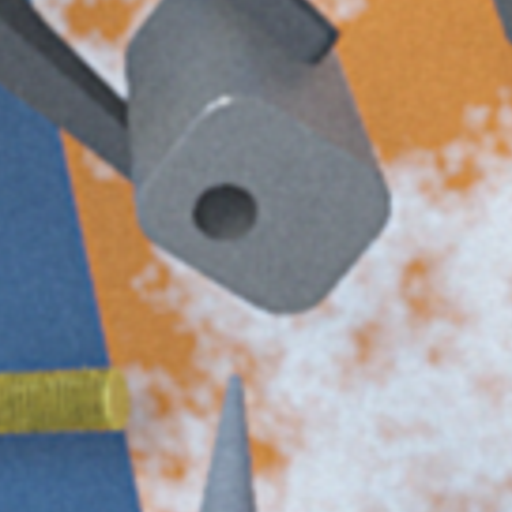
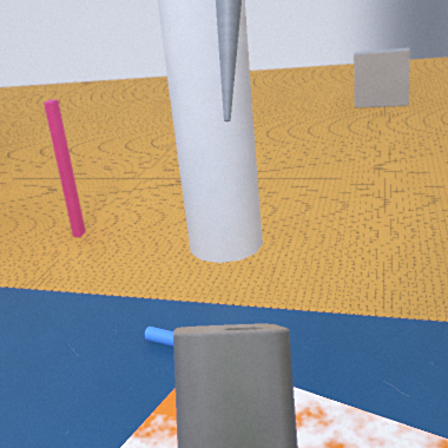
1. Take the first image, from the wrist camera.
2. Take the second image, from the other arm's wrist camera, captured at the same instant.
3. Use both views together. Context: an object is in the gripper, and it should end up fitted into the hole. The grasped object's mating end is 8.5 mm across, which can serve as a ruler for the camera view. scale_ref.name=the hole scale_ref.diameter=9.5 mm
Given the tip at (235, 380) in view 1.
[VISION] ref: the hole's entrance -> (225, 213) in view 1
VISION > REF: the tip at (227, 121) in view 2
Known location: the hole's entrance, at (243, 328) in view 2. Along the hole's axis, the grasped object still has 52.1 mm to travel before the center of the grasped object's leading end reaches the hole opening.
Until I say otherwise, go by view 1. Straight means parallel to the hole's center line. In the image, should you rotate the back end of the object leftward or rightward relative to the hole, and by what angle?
Rightward, 6°
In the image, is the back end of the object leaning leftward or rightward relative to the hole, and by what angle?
Leftward, 6°
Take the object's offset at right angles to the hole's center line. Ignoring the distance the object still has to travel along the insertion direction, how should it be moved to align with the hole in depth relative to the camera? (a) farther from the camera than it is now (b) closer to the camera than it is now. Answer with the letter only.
a
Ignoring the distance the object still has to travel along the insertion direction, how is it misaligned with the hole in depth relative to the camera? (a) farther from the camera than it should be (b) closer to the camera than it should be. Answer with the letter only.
b
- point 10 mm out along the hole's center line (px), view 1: (230, 244)
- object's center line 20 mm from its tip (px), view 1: (230, 477)
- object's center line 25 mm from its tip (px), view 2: (228, 26)
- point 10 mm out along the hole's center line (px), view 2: (241, 287)
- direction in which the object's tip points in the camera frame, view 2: [-0.02, 1.00, -0.09]
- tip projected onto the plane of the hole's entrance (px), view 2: (239, 330)
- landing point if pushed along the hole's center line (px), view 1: (204, 188)
